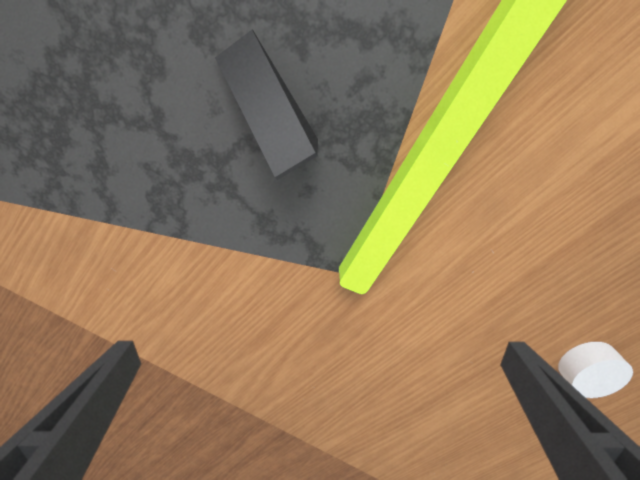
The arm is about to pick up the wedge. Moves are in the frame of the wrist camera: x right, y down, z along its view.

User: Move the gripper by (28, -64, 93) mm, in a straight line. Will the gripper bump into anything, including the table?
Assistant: Yes.

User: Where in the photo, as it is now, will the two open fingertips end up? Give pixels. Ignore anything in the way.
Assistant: (287, 169) and (460, 169)

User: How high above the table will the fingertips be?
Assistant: 30 mm

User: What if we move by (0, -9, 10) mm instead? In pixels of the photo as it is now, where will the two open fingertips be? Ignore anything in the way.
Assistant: (156, 308) and (485, 309)

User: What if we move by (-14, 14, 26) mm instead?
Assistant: (139, 369) and (418, 370)
